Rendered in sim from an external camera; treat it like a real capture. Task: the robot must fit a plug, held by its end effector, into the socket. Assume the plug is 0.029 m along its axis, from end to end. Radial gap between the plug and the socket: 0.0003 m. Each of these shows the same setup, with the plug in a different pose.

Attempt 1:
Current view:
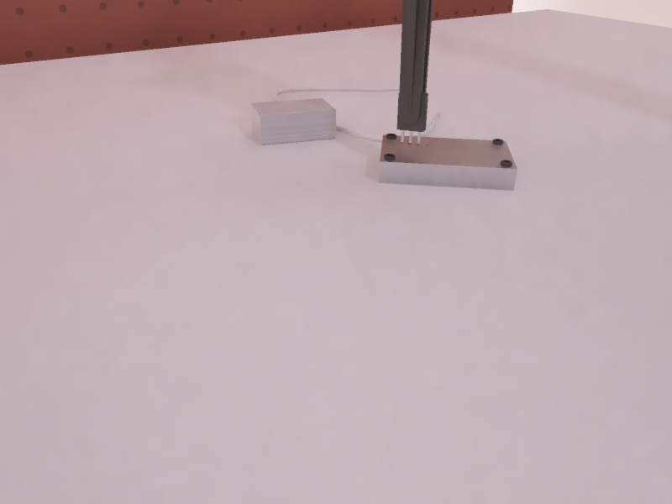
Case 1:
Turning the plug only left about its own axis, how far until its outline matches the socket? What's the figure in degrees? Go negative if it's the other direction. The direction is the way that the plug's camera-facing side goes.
-16
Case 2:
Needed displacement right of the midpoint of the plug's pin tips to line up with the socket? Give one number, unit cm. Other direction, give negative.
0.45
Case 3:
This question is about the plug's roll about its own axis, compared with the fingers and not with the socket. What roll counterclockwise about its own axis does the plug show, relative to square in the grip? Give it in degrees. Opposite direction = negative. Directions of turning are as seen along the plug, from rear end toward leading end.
0
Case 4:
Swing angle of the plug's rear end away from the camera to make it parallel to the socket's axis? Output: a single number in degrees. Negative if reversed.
-6
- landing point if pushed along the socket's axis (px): (410, 148)

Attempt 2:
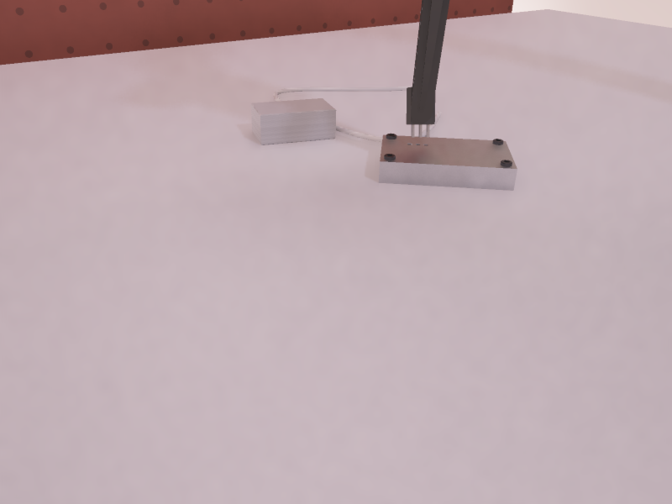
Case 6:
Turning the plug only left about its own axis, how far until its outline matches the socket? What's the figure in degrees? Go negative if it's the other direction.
25
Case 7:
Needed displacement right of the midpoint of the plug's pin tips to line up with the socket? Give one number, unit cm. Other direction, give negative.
-0.11
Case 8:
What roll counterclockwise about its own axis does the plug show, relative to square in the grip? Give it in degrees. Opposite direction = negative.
26
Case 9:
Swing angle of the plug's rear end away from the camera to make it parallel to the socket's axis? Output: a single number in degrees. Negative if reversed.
-17
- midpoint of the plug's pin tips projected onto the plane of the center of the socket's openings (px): (419, 145)

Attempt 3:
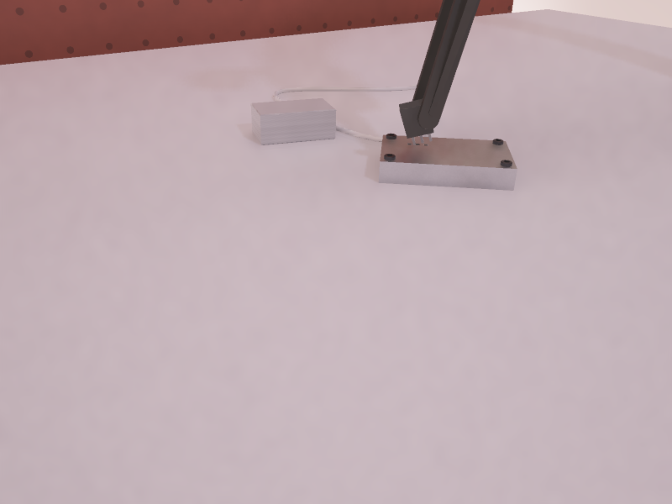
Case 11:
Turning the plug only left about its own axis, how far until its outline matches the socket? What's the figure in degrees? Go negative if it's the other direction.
1
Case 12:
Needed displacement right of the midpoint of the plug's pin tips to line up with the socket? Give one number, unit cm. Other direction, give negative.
-0.28
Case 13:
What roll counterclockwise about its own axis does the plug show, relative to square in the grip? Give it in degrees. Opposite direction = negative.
-24
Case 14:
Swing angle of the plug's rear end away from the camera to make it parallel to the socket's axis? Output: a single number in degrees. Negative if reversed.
22
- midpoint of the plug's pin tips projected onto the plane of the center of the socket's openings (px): (422, 145)

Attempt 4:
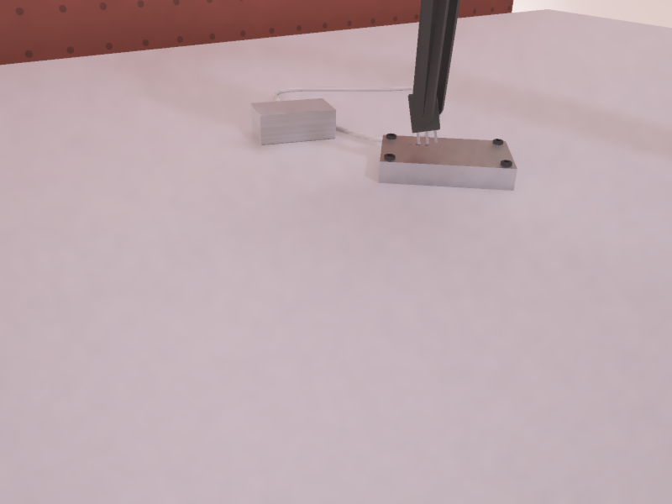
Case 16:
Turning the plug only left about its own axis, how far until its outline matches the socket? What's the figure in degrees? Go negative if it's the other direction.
-4
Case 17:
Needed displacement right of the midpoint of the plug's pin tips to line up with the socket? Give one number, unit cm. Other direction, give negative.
-0.58
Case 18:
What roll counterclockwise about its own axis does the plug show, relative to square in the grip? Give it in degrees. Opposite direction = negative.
24
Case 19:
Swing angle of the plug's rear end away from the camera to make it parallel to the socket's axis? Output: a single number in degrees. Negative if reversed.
-7
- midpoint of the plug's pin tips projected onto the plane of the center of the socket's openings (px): (426, 152)
